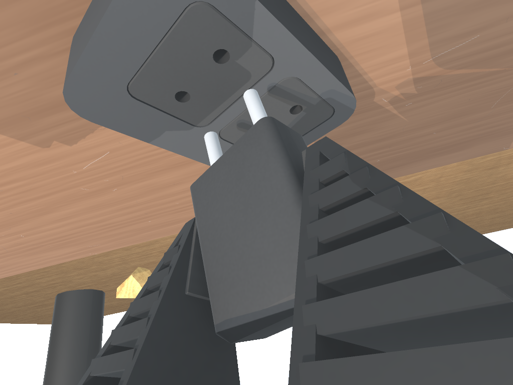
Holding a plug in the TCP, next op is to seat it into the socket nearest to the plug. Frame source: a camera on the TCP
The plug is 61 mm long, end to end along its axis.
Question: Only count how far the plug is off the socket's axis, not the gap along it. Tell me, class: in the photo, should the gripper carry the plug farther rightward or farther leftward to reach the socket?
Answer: It should carry it farther leftward.

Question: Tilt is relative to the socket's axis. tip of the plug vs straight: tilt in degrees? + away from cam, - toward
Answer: +6°

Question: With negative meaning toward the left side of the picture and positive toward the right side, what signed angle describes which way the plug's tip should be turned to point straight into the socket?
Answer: +6°

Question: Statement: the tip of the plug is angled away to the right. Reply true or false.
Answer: false

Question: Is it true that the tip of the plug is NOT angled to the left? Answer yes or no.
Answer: no

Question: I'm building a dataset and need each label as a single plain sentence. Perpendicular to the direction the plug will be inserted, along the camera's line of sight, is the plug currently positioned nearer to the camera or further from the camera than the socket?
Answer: It is positioned further from the camera.

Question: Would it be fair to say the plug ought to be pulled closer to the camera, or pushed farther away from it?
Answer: pulled
